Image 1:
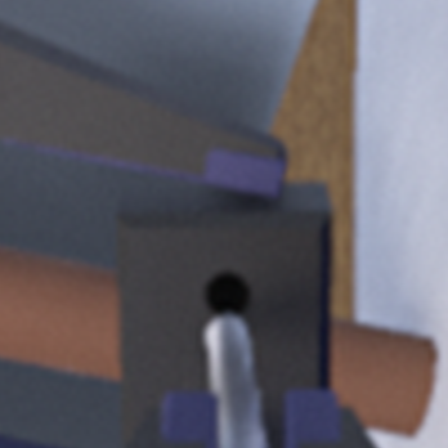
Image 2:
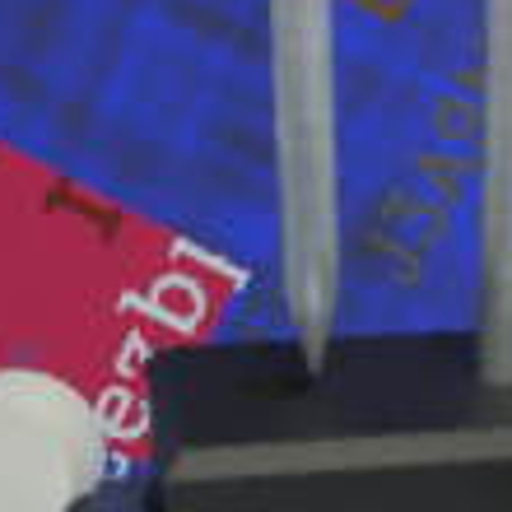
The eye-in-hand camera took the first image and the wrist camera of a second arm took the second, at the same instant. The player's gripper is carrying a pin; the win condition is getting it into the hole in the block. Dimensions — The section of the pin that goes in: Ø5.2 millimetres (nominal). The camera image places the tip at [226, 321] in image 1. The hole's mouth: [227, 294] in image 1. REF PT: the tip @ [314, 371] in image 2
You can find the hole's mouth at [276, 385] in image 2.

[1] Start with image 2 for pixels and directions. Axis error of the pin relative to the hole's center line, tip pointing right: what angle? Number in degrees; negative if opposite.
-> 1
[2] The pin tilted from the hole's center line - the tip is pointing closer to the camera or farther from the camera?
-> Closer
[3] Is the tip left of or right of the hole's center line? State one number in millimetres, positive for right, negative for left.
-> 3.5
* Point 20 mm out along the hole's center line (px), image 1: [225, 331]
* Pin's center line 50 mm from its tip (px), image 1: [239, 428]
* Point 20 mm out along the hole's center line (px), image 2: [270, 169]
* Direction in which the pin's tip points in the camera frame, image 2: [0.01, 0.92, 0.38]
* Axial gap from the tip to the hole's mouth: 1.3 mm
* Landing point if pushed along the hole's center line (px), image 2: [314, 384]
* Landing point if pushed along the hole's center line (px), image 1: [226, 319]
